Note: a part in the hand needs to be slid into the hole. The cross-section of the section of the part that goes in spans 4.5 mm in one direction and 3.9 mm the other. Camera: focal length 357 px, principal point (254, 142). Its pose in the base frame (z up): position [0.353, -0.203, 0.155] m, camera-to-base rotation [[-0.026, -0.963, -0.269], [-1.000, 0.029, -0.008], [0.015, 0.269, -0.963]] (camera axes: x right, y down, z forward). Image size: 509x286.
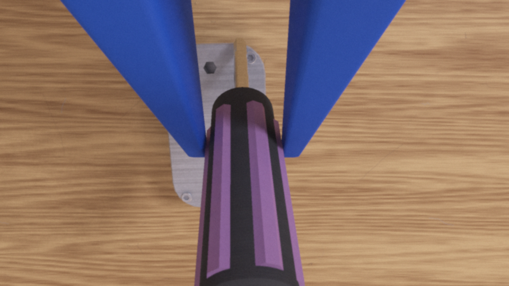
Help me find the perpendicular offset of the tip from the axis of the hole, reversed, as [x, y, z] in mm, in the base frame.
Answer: [-8.7, 11.5, 0.0]

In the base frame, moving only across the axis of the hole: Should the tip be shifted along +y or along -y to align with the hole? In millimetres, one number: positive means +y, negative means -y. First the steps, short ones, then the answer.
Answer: Move right ≈ -11.2 mm, along [-0.03, -1.00, 0.00]
Move toward the bottom of the picture ≈ 9.0 mm, along [-1.00, 0.03, 0.00]
y: -11.2 × -1.0 + 9.0 × 0.03 = 11.5 mm
So: 11.5

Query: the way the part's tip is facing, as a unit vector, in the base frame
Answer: [0.43, 0.02, -0.90]

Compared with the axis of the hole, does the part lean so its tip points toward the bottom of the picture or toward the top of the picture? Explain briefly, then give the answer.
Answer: Tip at (239, 42)
50 mm back along its center line: (243, 130)
If it were straight, that would be at (234, 42)
The difference has a component of 90.7 px toward the bottom of the picture
At about 4.22 px/mm, that's 90.7 / 4.22 = 21.5 mm
Its back end leans asin(21.5 / 50) = 25° that way, so its tip points toward the top of the picture
So: Up

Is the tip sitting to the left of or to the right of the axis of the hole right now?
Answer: Right

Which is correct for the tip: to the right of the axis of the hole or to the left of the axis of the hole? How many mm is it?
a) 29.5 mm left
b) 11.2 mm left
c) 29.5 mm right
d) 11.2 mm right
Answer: d

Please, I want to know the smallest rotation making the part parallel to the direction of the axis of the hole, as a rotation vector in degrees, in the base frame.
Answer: [-1, 26, 0]

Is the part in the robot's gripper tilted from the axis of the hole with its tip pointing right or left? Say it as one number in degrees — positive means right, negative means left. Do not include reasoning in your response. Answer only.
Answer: -2

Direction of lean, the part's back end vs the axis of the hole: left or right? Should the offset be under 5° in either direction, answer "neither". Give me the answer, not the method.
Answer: neither

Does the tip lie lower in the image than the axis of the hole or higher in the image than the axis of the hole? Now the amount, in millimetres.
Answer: Higher, 9.0 mm

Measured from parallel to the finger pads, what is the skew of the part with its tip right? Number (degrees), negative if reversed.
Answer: -3

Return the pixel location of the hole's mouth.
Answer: (210, 67)

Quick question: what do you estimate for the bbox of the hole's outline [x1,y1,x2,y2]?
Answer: [203, 61, 216, 73]

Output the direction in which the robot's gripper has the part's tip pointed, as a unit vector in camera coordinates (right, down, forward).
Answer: [-0.05, -0.66, 0.75]

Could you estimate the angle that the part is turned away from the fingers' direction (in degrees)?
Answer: 79°

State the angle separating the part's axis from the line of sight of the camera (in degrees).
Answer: 25°

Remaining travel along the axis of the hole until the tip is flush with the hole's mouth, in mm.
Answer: Can't tell exactly from nearly end-on: probably 0 to 6 mm. A look from the side would help.

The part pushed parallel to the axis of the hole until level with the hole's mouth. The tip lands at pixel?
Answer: (239, 42)
